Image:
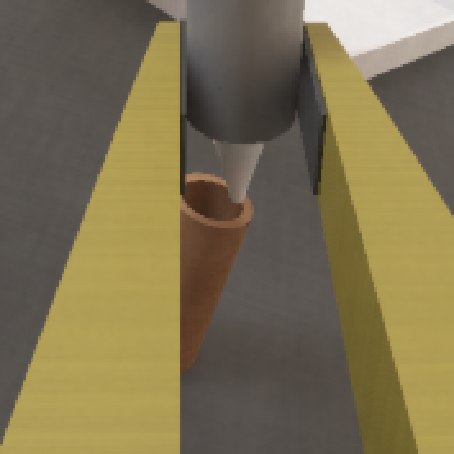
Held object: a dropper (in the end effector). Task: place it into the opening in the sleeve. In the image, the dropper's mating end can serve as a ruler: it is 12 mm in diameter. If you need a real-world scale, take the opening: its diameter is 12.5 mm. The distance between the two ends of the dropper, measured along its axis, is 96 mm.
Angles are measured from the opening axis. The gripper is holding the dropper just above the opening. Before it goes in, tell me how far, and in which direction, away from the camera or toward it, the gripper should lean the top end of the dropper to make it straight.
8 degrees, away from the camera

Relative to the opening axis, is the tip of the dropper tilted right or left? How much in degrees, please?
Right, 14°

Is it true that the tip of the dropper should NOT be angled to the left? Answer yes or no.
no

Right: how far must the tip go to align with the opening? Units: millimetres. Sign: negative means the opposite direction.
-4.3

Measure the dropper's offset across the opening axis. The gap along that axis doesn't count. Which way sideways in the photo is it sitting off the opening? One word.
right

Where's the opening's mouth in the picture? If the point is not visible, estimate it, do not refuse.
[212, 199]

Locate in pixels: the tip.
[236, 199]

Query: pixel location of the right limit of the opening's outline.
[242, 211]

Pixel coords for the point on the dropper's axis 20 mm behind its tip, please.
[240, 113]

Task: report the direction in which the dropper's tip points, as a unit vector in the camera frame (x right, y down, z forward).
[0.01, 0.85, 0.53]

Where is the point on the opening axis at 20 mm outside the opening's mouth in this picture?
[243, 114]

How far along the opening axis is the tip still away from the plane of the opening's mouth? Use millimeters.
1.5 mm

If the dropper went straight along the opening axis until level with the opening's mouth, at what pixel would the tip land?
[234, 205]

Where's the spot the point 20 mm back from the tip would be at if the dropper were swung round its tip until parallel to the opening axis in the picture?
[269, 113]
